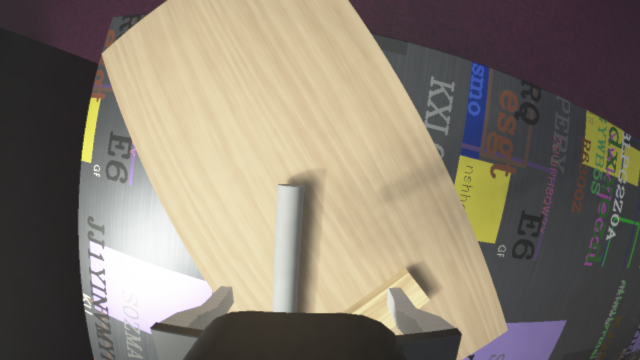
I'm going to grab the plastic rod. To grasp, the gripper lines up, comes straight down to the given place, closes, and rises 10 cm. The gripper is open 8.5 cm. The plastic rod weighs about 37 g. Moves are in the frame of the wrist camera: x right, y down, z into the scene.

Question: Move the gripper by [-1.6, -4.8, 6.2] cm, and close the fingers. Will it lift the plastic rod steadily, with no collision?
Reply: No.
